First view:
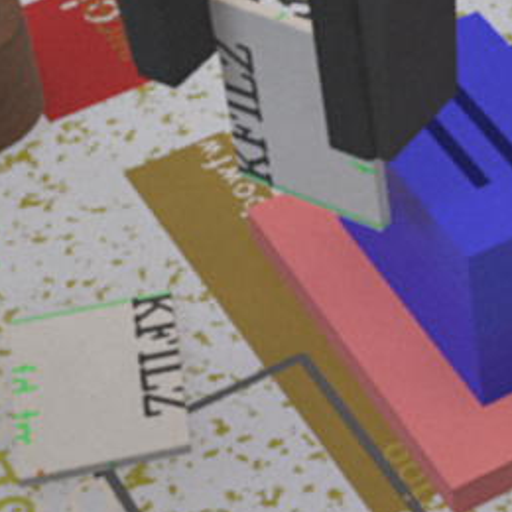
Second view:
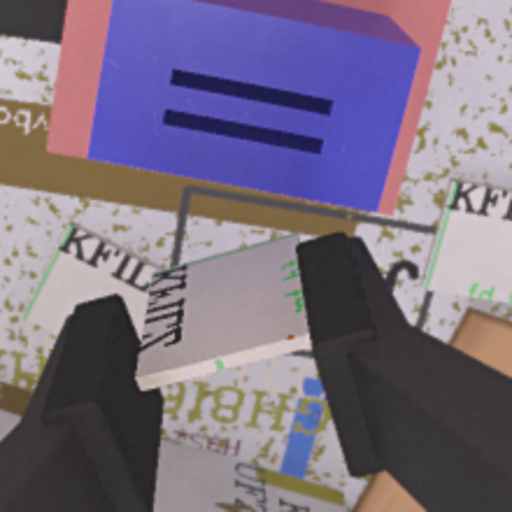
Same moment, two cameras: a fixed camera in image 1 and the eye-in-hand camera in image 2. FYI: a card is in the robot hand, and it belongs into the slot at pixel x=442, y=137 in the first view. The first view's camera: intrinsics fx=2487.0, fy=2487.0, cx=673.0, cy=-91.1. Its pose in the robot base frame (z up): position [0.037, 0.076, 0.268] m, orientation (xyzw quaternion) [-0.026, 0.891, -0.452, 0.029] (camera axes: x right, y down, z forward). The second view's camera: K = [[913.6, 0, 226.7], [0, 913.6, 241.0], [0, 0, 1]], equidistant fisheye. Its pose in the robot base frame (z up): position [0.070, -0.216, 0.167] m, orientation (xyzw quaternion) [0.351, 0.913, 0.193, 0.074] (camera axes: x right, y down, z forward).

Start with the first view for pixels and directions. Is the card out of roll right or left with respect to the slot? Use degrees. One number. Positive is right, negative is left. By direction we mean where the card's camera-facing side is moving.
28
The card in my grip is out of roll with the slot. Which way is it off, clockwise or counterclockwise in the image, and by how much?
Counterclockwise, by 28°.
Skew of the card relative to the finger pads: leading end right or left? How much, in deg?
0 deg
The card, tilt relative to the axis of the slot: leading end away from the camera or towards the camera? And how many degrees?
0 deg
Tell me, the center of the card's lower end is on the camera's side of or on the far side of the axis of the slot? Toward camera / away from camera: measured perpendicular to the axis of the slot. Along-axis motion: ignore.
camera's side
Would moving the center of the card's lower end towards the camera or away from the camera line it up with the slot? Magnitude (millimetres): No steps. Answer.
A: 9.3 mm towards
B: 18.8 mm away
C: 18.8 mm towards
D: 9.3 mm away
D
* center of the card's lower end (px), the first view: [314, 199]
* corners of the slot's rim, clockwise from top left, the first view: [395, 94], [410, 88], [492, 182], [476, 189]
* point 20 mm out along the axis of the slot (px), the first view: [430, 27]
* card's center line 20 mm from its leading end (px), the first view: [297, 88]
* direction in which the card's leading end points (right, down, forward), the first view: [0.03, 0.81, 0.59]
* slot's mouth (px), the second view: [243, 131]
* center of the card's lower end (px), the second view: [226, 257]
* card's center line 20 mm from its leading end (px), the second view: [226, 318]
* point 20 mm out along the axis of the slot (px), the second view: [246, 176]
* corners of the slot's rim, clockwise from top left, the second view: [165, 108], [324, 139], [320, 154], [162, 124]
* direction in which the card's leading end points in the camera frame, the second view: [0.00, -0.40, 0.91]
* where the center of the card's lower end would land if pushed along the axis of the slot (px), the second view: [226, 257]
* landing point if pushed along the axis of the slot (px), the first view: [314, 200]
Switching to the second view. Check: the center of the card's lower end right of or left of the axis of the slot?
left
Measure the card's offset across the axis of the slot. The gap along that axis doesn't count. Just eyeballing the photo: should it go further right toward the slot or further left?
It should go further right.
